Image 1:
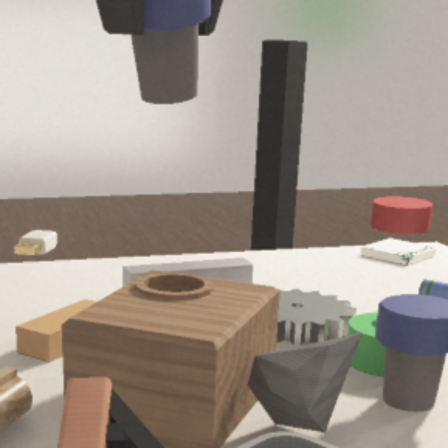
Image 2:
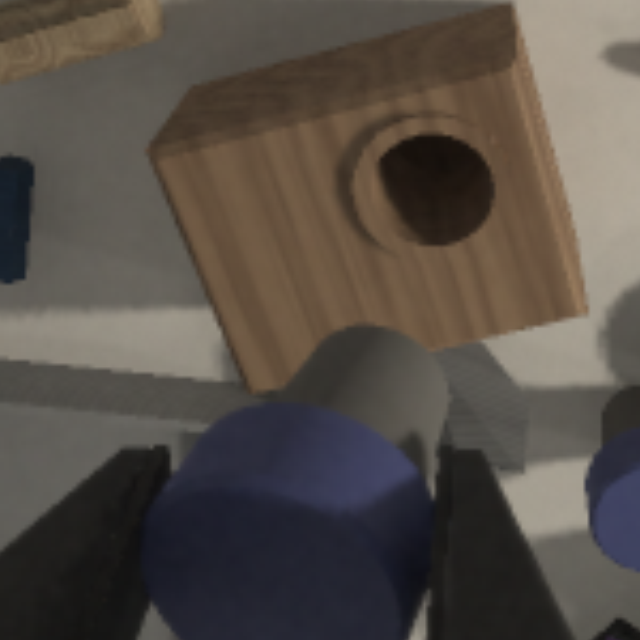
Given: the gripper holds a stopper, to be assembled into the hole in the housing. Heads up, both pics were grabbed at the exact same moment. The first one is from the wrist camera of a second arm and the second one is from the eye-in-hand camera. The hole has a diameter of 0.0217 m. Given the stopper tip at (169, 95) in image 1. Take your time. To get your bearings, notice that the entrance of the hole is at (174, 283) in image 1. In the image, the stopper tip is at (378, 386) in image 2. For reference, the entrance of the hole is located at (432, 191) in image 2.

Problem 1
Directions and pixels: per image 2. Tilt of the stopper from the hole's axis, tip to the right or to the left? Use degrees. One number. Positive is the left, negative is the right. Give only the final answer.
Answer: -12.3
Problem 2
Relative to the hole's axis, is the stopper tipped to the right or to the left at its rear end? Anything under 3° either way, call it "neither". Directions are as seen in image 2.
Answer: Left
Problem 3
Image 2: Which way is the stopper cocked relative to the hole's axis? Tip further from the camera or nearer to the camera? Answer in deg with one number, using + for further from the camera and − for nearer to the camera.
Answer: -5.2
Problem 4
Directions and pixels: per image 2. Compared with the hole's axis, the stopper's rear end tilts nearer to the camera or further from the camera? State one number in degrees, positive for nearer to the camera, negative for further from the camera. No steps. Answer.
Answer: -5.2
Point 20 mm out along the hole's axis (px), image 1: (175, 227)
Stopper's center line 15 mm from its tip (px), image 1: (165, 46)
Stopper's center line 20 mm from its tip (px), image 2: (324, 489)
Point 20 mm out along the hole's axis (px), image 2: (427, 240)
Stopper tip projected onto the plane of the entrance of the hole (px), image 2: (408, 189)
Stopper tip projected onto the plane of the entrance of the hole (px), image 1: (166, 285)
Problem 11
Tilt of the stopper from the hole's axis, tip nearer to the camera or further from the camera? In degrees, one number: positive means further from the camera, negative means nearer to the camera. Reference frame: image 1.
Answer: 12.3
